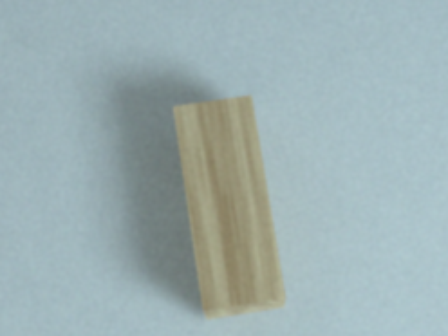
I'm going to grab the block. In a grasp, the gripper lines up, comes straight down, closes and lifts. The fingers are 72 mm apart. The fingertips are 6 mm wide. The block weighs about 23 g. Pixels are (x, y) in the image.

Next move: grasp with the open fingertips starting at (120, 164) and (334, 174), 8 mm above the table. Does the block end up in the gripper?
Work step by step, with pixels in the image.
Way in: clear.
The fingers overlap it by 14 mm from their tips.
Width at the pads: 26 mm
Once gripped, the pads press on it about 10° from head-on.
Weight: about 23 g
Center of mass: (229, 208), 14 mm horizontally from the middle of where it's gripped
The pads can hold that.
Answer: Yes
